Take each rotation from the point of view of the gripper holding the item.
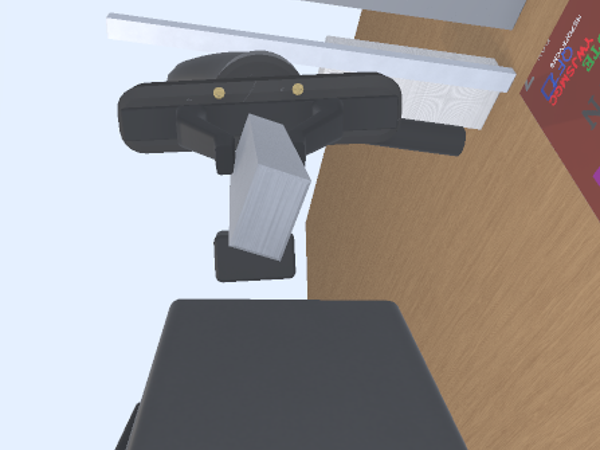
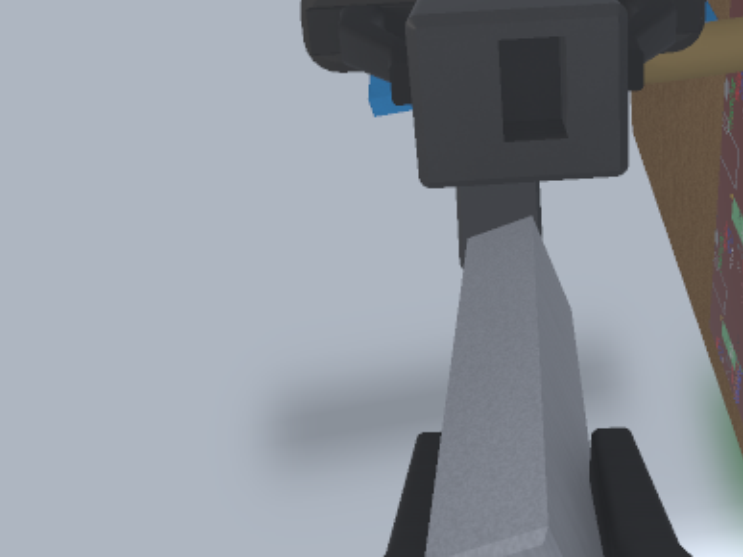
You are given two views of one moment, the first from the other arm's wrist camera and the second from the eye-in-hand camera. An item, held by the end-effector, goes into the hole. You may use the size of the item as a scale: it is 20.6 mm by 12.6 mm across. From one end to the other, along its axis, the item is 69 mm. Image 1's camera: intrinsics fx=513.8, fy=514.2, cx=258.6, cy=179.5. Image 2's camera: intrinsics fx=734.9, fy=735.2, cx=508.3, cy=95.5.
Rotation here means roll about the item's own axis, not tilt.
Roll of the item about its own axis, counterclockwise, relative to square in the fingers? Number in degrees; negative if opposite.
+22

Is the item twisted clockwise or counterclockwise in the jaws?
Counterclockwise
